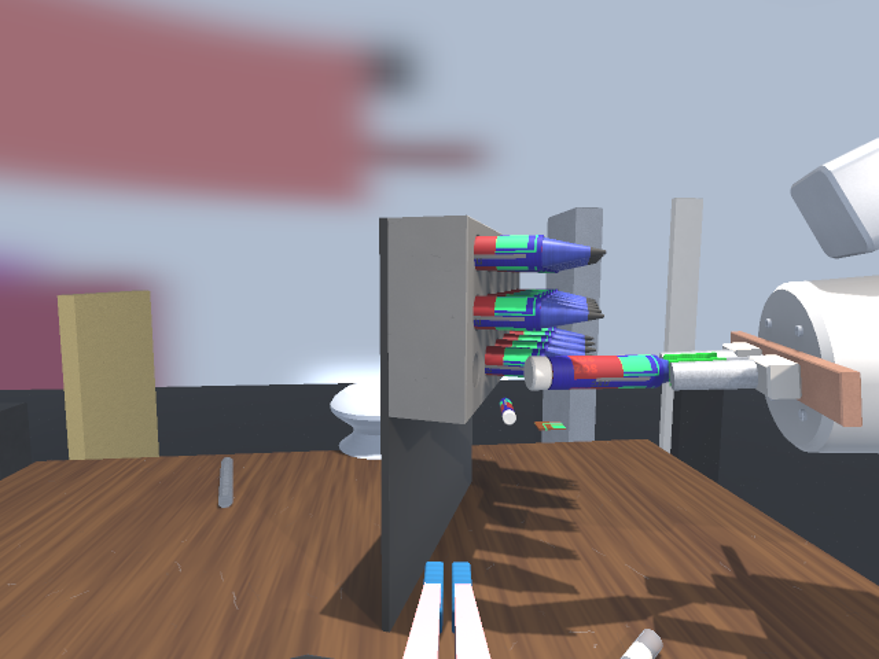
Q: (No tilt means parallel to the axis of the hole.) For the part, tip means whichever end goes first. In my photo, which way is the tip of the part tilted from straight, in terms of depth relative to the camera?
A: Toward the camera
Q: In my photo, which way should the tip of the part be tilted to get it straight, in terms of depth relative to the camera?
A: Away from the camera
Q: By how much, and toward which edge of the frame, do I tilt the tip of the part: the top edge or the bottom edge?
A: 4° toward the top edge
